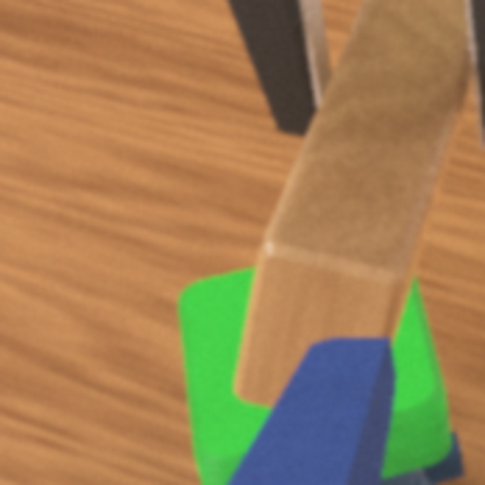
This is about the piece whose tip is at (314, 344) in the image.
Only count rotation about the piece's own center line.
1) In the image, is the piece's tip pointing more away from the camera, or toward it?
Toward
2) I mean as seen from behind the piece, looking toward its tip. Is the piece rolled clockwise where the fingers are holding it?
No
